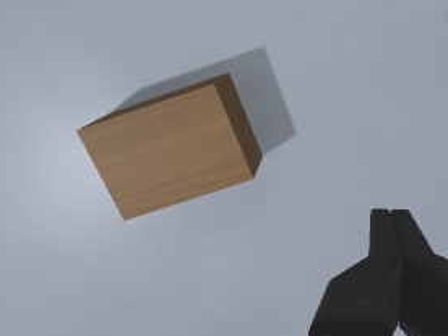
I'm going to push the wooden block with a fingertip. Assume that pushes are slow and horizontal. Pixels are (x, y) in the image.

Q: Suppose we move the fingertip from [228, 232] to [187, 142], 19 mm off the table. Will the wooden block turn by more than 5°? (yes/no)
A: yes
